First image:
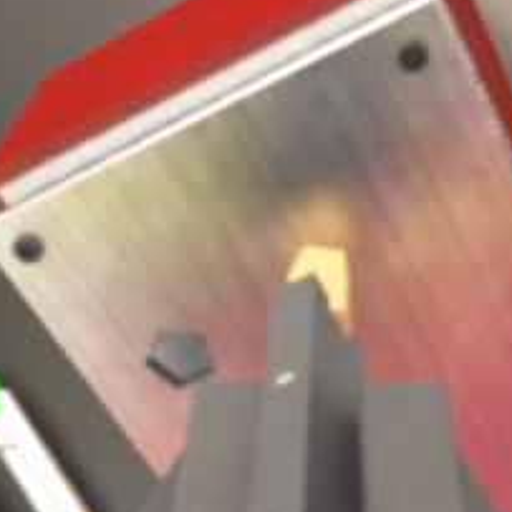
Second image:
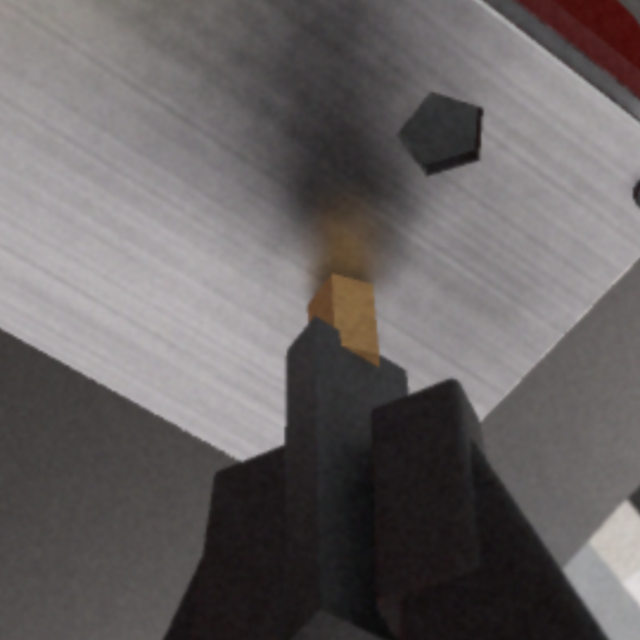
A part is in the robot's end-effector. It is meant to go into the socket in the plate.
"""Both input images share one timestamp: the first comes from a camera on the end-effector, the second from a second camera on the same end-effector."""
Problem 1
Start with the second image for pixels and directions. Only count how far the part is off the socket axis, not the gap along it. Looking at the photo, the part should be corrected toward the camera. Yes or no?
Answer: Yes

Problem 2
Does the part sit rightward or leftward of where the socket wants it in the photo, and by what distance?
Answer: Leftward, 14.5 mm

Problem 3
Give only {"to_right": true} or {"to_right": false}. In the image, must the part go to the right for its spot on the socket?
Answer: {"to_right": true}

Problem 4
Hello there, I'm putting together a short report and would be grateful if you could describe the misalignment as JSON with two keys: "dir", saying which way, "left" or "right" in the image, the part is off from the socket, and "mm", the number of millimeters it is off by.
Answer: {"dir": "left", "mm": 14.5}
